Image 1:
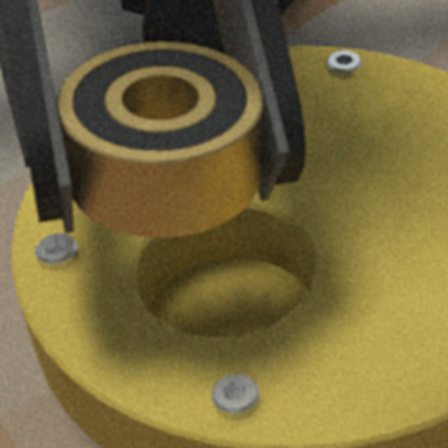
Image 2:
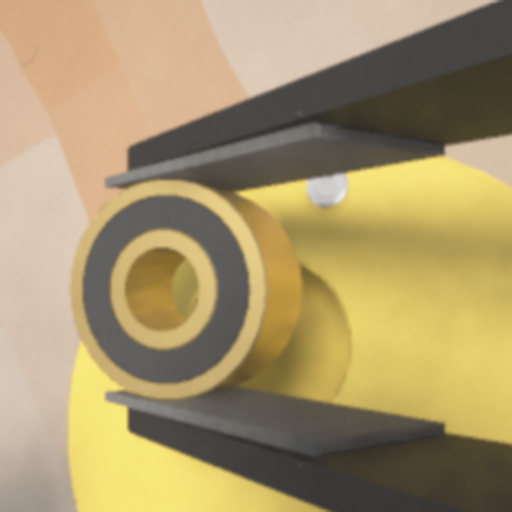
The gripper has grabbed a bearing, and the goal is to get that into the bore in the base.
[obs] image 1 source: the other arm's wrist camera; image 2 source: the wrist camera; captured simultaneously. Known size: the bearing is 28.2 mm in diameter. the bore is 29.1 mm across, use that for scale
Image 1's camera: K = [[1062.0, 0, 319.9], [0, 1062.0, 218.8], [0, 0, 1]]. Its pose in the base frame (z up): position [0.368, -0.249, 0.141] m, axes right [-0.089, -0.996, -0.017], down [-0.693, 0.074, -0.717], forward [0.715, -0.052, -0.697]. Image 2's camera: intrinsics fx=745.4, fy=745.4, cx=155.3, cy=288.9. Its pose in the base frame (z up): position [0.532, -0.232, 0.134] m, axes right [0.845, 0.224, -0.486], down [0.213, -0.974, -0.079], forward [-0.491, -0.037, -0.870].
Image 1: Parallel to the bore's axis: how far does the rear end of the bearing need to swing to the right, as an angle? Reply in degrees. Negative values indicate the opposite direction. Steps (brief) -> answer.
Leading end at [164, 171]
10 mm back along its center line: [161, 116]
If it were straight, that would be at [156, 118]
The difference has a component of 5.5 px to the right
At about 7.22 px/mm, that's 5.5 / 7.22 = 0.8 mm
Its rear end leans asin(0.8 / 10) = 5° that way, so its leading end points to the left
=> -5
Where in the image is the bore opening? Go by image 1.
[224, 265]
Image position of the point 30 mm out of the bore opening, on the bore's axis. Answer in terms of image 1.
[207, 121]
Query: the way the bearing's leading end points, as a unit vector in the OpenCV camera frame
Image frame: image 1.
[-0.05, 0.74, 0.67]
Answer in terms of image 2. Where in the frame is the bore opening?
[261, 342]
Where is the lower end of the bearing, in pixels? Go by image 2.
[205, 289]
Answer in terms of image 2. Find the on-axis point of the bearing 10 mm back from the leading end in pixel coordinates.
[173, 289]
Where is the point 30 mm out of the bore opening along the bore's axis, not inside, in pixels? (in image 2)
[179, 338]
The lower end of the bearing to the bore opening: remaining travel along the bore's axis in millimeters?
22.4 mm
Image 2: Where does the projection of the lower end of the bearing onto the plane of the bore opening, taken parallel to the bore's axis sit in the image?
[262, 299]
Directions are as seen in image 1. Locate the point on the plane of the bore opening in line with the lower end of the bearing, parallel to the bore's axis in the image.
[181, 275]
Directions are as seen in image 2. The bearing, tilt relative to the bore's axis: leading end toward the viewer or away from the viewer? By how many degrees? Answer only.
1 degree away
